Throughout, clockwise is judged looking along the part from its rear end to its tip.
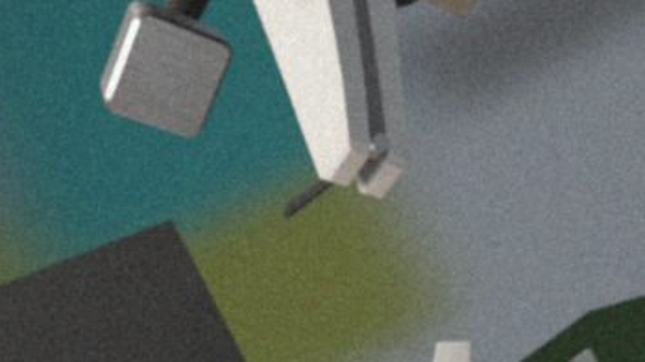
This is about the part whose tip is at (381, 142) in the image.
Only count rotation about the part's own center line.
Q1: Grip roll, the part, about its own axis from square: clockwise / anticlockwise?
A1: Anticlockwise

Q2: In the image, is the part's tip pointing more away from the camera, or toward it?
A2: Toward
